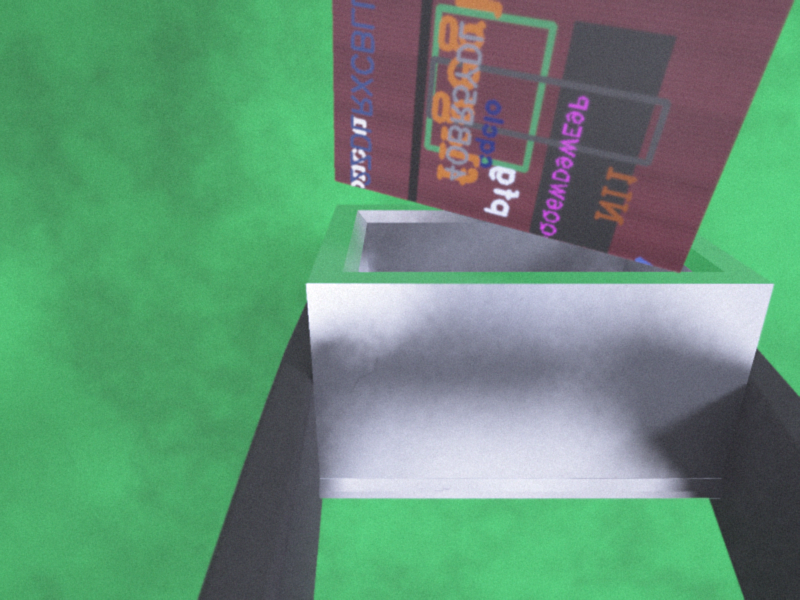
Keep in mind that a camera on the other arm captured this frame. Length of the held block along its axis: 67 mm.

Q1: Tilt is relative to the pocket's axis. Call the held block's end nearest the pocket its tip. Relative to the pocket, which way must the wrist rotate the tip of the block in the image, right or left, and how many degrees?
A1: Right, 6 degrees

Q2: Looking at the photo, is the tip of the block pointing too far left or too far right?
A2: It's pointing too far left.

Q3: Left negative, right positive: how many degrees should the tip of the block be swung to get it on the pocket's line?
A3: 6°

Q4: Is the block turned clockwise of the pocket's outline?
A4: Yes.

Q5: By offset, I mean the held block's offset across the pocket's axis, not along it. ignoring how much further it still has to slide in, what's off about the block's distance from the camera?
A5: it's too close

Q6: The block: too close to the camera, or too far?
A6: Too close

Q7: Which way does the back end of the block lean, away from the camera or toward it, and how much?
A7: Toward the camera, 13 degrees.

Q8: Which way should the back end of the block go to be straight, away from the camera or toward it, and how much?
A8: Away from the camera, 13 degrees.

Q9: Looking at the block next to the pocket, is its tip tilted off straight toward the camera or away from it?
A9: Its tip is tilted off away from the camera.
